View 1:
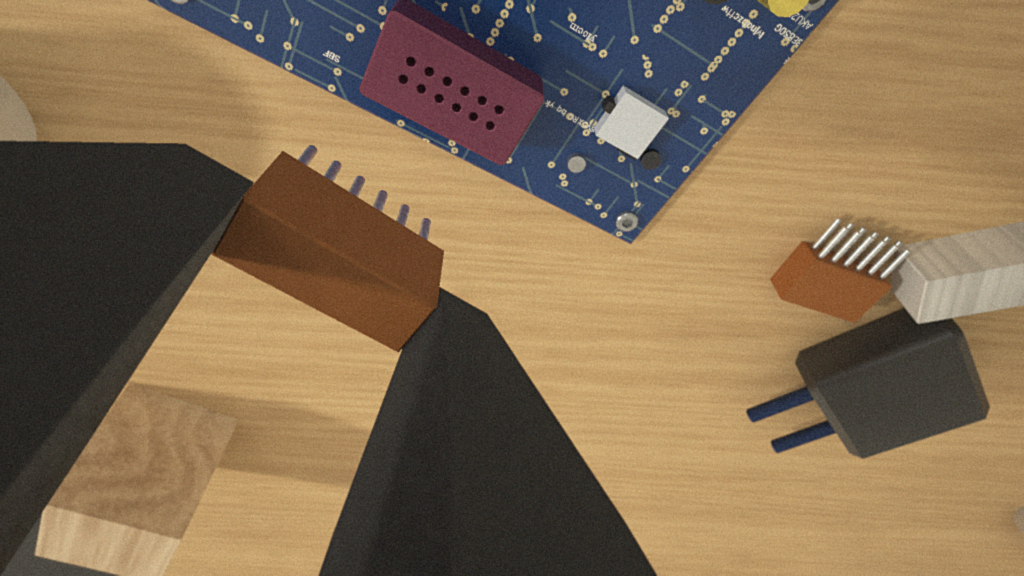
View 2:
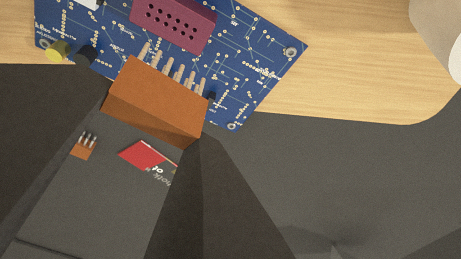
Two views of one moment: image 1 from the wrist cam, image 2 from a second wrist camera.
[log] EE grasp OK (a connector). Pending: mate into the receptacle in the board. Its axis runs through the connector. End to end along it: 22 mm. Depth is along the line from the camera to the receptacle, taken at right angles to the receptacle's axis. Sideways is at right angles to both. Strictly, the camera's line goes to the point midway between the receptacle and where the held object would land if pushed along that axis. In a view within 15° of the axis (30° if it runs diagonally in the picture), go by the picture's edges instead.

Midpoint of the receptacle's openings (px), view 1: (451, 95)
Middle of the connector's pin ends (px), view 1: (365, 197)
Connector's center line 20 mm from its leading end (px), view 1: (331, 275)
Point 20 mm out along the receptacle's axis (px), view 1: (438, 144)
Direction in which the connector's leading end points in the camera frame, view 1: [-0.04, -0.55, 0.83]
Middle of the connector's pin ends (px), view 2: (174, 66)
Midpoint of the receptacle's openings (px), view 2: (171, 22)
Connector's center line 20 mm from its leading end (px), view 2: (152, 119)
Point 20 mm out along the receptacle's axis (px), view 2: (157, 48)
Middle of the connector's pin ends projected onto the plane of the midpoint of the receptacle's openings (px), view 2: (193, 19)
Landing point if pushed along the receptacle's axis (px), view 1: (404, 103)
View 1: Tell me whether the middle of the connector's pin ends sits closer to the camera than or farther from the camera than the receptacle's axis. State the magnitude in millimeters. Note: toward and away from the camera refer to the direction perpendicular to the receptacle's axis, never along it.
Farther, 5 mm
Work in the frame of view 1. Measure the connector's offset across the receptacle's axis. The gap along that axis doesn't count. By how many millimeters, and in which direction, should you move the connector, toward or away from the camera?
5 mm toward the camera
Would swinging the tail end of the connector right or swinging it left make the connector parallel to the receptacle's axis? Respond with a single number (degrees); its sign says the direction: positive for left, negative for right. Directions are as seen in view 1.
0
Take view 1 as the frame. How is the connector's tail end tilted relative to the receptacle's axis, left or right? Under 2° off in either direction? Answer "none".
none
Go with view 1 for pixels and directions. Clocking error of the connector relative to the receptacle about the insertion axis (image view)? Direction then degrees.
CW 9 deg
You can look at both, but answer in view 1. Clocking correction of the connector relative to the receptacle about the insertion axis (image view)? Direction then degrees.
CCW 9 deg
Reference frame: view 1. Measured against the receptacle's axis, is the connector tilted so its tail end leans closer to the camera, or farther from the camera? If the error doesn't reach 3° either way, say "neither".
Closer
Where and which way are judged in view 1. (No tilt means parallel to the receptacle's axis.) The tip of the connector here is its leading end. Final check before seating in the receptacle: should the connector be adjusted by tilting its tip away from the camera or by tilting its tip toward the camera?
It should be adjusted by tilting its tip 7° toward the camera.
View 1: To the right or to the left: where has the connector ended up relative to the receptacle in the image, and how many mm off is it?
To the left, 7 mm
